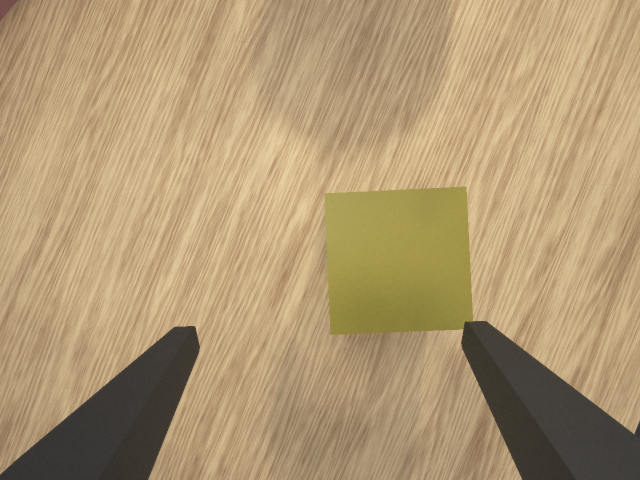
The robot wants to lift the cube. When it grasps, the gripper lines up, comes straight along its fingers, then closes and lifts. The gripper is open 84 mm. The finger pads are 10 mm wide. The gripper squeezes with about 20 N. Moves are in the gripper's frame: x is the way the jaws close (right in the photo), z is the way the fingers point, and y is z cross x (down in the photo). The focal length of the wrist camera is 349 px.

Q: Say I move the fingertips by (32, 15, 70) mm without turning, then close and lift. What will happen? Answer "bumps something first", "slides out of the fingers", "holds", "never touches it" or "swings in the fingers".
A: holds

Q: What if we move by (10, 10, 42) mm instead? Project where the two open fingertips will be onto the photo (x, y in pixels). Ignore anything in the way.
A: (256, 291) and (448, 287)

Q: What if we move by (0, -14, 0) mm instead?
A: (189, 299) and (469, 294)

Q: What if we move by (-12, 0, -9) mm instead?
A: (147, 358) and (432, 353)

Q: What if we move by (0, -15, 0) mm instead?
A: (189, 297) and (469, 292)
